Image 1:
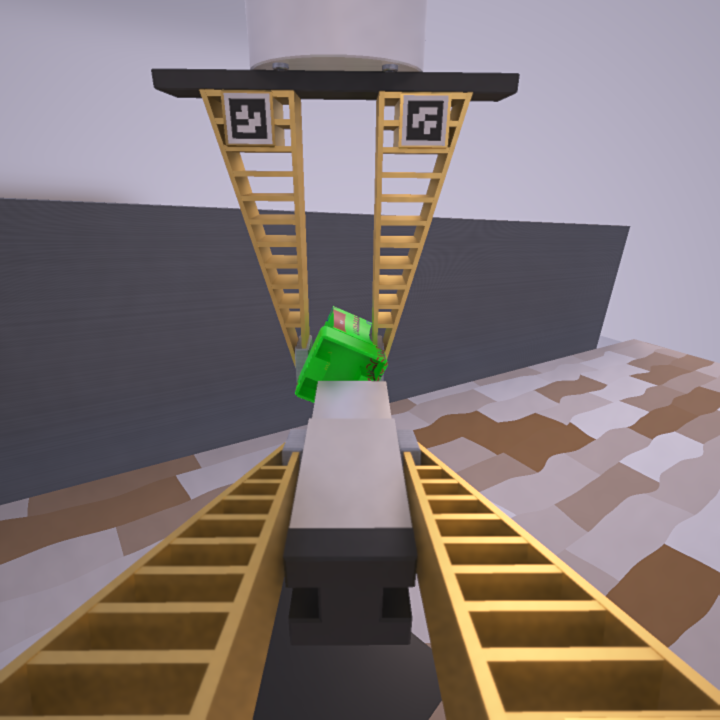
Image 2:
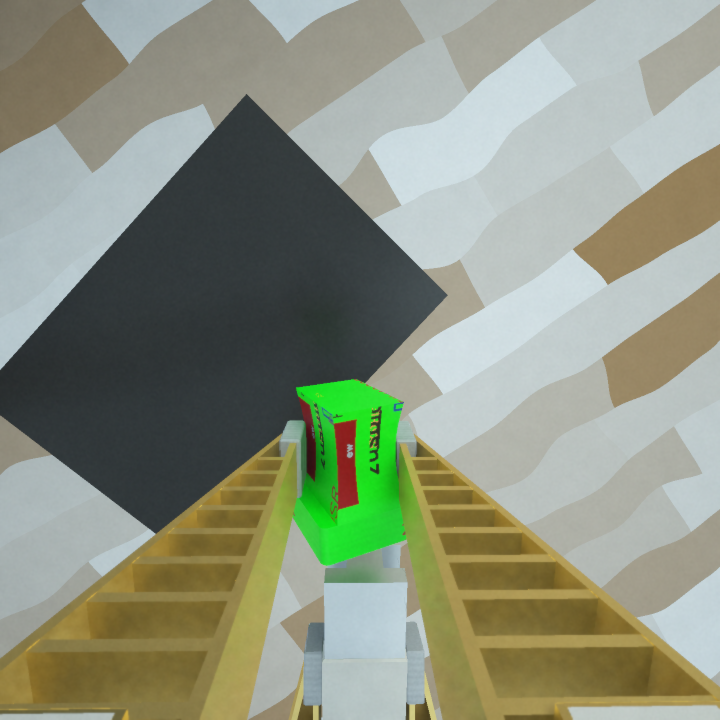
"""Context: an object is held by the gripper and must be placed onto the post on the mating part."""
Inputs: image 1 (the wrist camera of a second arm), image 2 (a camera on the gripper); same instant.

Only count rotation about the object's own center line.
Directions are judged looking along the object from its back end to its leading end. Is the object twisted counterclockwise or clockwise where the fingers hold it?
Counterclockwise
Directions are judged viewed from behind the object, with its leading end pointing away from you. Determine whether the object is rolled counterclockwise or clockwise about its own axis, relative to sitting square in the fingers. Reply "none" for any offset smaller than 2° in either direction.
Counterclockwise
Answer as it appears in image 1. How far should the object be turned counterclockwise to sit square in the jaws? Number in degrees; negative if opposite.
25
